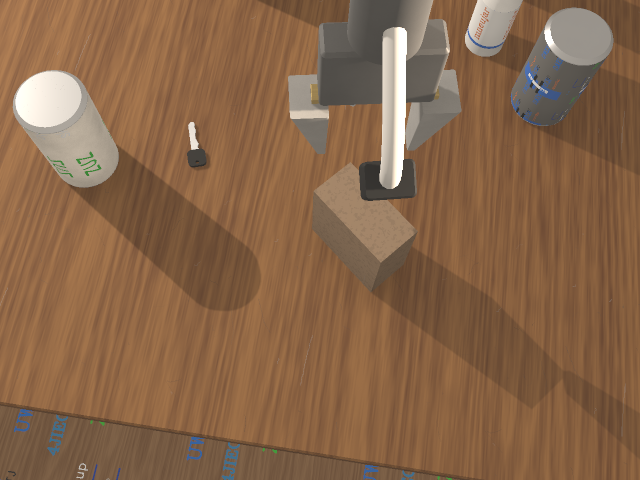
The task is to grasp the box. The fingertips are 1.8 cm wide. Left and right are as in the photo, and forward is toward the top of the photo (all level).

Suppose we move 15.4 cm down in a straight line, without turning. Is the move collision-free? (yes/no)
no
